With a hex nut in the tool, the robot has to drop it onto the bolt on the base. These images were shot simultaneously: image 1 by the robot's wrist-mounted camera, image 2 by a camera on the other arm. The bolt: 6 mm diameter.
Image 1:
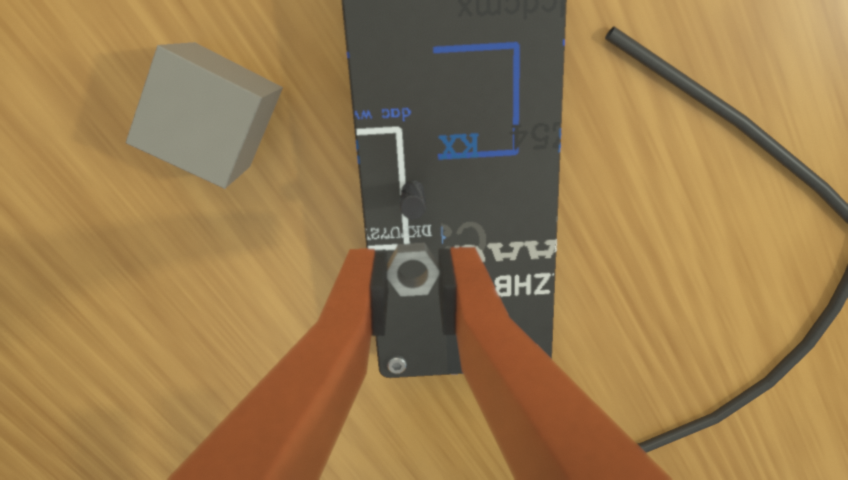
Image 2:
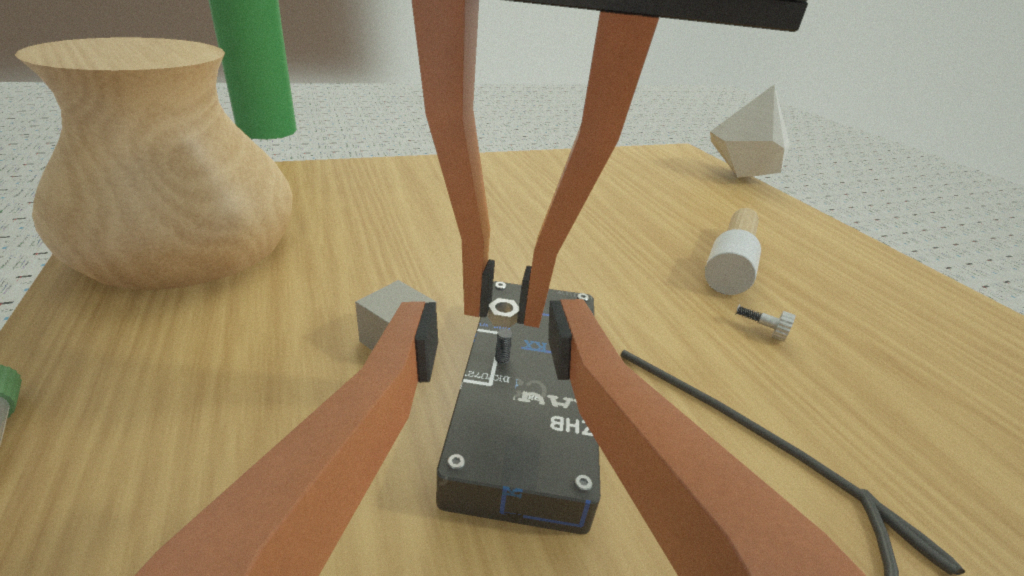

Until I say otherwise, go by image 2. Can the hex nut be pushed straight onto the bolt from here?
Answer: No. Shift the hex nut 1 mm right and 8 mm farther from the camera. Then guide it straight on.
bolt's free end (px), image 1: (412, 208)
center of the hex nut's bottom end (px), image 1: (412, 264)
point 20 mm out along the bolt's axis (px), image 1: (413, 240)
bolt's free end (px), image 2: (504, 332)
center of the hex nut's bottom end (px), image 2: (502, 319)
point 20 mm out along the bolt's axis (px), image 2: (509, 288)
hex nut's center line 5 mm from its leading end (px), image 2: (504, 307)
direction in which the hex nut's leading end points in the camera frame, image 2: [-0.09, 0.83, 0.56]
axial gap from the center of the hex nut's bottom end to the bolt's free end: 13 mm
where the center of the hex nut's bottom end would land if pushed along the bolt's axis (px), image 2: (500, 346)
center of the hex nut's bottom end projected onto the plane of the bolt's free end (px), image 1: (412, 241)
